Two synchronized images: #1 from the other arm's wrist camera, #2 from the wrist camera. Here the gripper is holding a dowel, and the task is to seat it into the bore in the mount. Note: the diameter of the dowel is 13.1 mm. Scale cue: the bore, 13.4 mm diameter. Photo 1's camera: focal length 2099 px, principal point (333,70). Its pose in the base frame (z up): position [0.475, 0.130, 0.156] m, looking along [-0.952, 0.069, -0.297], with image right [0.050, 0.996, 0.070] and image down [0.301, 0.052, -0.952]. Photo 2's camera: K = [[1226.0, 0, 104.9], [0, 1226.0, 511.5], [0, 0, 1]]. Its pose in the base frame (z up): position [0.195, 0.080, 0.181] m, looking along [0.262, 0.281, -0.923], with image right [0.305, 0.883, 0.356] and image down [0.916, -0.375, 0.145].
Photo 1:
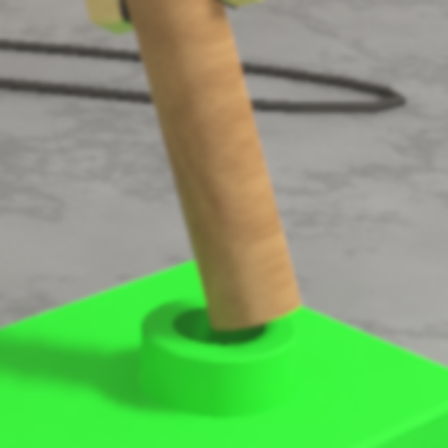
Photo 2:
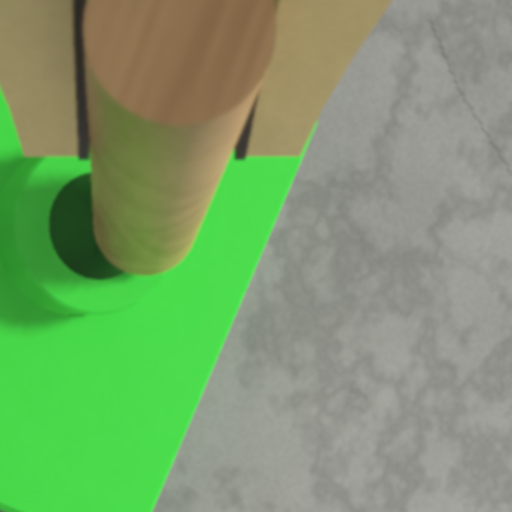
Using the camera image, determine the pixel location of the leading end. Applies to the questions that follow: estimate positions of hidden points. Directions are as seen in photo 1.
(256,314)
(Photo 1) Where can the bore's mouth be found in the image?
(219,325)
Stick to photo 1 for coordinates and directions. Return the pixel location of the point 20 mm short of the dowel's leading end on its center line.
(221,178)
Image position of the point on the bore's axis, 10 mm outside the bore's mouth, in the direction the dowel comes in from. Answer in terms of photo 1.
(223,260)
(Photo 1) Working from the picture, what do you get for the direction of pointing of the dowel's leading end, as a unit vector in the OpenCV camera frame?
[0.24, 0.97, 0.09]
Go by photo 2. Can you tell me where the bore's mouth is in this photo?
(98,226)
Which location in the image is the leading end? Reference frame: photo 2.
(145,223)
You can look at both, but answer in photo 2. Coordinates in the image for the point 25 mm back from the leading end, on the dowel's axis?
(153,179)
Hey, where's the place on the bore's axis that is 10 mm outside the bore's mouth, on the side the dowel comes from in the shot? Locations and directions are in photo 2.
(128,220)
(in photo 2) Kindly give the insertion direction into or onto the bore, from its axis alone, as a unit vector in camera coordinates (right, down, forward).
[-0.36, -0.15, 0.92]
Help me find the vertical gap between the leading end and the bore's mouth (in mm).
2.6
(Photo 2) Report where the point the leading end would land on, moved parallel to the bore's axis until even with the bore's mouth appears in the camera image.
(137,224)
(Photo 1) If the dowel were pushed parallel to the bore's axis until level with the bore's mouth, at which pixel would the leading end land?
(255,331)
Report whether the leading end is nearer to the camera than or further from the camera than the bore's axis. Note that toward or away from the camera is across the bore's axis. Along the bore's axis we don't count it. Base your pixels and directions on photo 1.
Nearer
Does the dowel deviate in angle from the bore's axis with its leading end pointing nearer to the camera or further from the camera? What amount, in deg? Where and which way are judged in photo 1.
12° nearer
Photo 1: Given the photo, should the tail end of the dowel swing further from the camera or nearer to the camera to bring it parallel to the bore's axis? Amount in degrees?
12° nearer
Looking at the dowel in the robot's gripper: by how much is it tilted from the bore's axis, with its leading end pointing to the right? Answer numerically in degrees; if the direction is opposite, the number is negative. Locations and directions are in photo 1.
18
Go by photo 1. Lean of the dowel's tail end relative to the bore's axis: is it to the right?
No
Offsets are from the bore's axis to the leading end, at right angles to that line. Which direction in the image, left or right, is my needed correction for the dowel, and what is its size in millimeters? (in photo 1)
Left, 5.2 mm
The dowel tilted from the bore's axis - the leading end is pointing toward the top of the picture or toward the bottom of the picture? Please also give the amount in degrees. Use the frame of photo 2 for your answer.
10° down
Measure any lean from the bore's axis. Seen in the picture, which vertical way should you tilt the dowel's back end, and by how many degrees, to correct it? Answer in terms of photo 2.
Down, 10°
